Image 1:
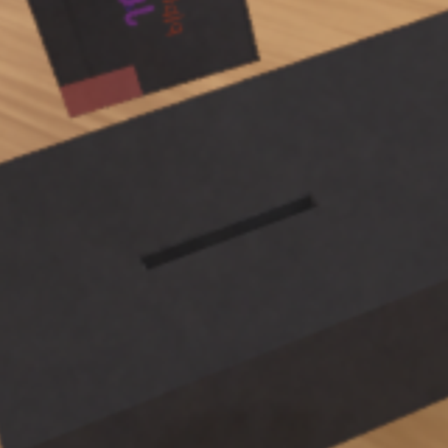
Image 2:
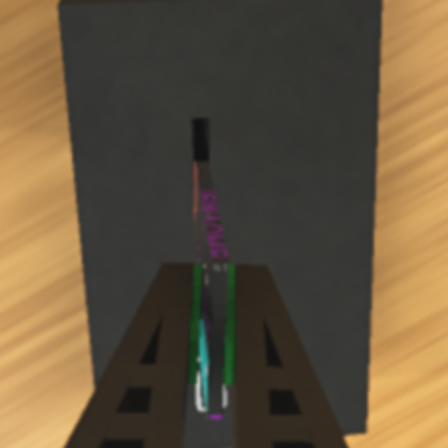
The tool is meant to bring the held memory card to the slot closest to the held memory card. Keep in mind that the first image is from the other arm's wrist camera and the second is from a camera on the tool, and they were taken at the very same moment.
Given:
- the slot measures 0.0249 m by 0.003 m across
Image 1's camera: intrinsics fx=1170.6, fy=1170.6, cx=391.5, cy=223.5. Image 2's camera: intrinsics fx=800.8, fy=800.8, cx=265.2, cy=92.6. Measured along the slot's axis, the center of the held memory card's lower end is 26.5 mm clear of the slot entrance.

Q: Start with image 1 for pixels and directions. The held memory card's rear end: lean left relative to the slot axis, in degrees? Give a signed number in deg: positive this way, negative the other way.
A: 0

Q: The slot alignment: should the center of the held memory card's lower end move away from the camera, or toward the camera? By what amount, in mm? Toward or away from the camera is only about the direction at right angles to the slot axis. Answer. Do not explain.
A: away, 2.6 mm

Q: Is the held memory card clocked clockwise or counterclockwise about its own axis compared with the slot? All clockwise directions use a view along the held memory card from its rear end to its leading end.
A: clockwise

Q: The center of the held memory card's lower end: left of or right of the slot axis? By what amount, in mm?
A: left, 2.8 mm

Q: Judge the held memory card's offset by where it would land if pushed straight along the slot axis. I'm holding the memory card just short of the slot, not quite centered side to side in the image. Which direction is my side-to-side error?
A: Leftward.
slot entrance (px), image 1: (229, 230)
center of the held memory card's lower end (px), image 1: (165, 86)
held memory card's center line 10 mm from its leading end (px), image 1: (144, 14)
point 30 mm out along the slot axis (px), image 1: (177, 45)
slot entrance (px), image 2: (202, 178)
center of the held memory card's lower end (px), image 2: (200, 227)
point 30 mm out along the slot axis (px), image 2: (215, 254)
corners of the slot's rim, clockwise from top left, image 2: (192, 119), (208, 118), (212, 233), (197, 234)
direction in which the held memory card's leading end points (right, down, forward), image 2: [-0.15, -0.31, 0.94]
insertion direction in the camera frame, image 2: [-0.15, -0.31, 0.94]
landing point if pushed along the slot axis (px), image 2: (190, 164)
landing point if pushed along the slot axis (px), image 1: (212, 247)

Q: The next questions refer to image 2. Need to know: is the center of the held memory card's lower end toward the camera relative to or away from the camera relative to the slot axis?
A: toward
